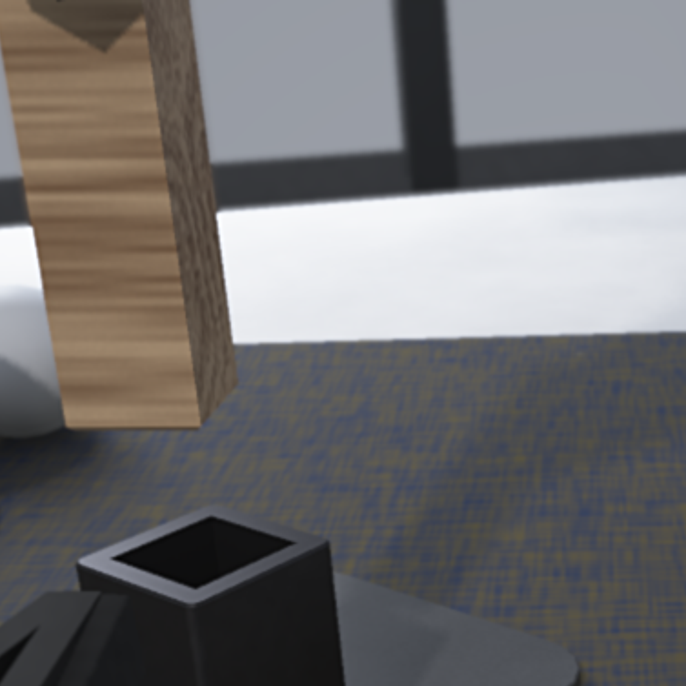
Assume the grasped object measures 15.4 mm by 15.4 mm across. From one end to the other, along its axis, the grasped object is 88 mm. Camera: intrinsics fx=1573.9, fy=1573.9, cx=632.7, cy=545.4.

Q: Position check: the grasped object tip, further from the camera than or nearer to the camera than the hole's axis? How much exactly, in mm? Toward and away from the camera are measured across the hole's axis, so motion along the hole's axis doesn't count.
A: Nearer, 8 mm
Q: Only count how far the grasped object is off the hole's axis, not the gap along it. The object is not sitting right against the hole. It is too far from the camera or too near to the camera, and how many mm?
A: Too near to the camera, by 8 mm.
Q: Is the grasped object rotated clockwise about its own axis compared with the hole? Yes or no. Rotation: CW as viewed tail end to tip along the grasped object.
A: No
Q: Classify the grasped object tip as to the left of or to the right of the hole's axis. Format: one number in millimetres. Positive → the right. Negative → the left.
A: -3
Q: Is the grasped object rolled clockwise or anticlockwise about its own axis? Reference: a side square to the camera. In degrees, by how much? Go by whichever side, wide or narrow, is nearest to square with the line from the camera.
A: Clockwise, 21°
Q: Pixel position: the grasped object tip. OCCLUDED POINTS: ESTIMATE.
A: [156, 410]
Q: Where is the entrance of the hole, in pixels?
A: [203, 550]
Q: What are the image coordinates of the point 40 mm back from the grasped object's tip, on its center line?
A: [103, 54]
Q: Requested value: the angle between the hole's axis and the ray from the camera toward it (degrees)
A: 67°
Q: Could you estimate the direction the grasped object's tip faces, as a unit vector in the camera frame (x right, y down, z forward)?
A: [0.02, 0.91, 0.41]
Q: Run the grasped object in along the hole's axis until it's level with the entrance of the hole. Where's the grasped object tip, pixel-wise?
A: [182, 580]
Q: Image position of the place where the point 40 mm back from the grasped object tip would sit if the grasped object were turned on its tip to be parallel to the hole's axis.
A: [101, 54]
